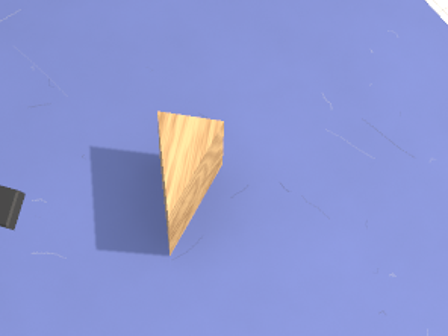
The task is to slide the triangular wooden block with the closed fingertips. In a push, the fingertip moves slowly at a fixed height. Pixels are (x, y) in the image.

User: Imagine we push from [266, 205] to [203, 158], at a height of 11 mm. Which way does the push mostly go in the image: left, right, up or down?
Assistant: left

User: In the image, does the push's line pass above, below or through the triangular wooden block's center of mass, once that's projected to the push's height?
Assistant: Above it

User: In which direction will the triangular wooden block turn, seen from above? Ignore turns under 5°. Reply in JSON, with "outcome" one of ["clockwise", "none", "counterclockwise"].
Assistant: {"outcome": "counterclockwise"}
